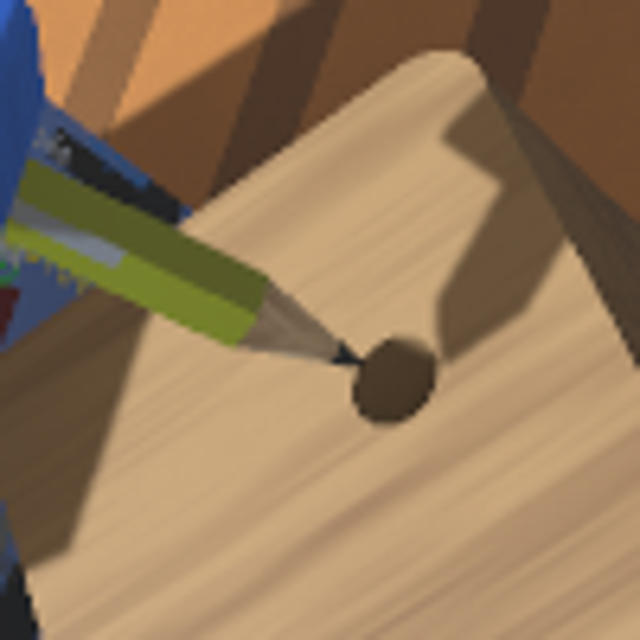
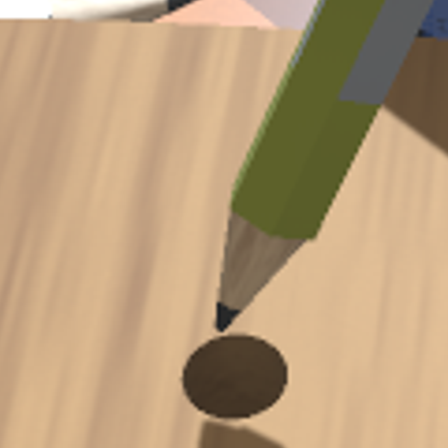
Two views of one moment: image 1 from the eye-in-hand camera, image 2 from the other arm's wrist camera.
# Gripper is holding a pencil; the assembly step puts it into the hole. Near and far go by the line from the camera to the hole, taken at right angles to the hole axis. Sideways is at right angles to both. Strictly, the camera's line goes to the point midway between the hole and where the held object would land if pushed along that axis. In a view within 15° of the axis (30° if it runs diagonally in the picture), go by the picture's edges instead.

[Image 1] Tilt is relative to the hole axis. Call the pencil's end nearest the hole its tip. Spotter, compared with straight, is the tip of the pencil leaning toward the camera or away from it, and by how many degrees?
Toward the camera, 29°
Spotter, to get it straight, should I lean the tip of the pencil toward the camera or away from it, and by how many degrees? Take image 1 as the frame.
Away from the camera, 29°
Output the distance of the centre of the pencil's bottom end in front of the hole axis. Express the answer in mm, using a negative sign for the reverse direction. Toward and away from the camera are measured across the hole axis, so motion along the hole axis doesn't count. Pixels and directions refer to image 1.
1
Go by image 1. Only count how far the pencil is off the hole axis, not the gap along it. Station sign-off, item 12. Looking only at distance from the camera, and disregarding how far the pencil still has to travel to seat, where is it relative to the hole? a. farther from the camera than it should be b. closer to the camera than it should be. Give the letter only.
b
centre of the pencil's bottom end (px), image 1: (360, 364)
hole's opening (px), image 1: (394, 380)
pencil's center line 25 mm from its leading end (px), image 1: (108, 242)
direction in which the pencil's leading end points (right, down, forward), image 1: [0.85, 0.46, 0.25]
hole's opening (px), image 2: (234, 376)
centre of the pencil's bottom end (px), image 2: (219, 328)
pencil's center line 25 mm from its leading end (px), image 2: (341, 68)
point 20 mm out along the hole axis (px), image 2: (218, 219)
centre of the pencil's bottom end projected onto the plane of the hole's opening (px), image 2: (224, 372)
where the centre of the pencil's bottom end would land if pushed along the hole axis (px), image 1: (395, 390)
